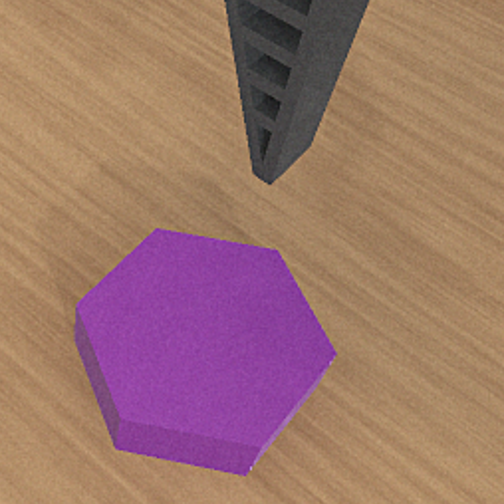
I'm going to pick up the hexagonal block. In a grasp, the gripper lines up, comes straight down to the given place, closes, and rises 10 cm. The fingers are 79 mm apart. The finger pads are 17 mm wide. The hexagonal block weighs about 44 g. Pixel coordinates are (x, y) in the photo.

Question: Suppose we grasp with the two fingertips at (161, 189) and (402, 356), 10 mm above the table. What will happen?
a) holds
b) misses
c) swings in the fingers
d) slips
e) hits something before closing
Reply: d
